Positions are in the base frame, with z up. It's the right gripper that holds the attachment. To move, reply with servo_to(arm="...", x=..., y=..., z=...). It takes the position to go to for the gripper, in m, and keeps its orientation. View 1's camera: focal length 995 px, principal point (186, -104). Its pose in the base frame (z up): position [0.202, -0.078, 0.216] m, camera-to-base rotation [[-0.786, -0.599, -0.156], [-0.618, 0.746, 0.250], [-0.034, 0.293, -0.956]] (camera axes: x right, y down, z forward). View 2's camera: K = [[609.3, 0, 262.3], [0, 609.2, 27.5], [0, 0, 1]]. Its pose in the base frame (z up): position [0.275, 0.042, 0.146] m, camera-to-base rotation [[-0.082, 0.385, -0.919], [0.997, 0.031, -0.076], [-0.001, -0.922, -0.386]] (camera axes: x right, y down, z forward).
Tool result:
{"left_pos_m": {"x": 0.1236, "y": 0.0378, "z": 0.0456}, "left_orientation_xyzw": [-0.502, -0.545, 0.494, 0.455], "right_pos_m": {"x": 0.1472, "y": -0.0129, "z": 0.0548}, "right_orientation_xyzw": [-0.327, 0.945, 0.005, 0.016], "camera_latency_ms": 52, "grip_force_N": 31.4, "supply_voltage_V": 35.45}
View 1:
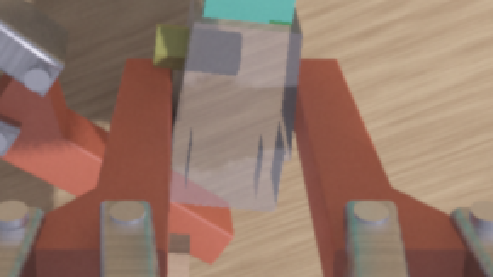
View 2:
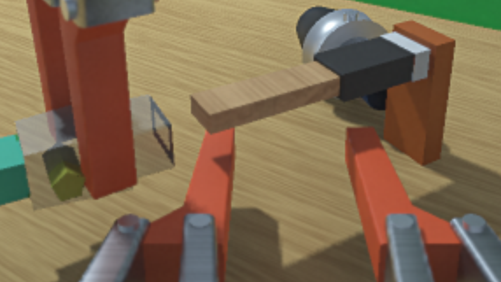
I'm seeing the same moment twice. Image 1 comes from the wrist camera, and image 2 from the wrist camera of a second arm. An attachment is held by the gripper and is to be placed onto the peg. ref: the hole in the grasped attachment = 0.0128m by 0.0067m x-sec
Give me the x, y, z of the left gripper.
{"x": 0.1236, "y": 0.0378, "z": 0.0456}
